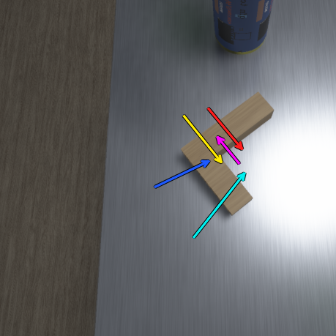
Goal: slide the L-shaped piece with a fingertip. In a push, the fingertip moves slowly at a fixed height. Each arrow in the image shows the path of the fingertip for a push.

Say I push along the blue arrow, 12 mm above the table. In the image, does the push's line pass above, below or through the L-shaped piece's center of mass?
Through it

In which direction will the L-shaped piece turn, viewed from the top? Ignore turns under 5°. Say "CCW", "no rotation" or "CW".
no rotation
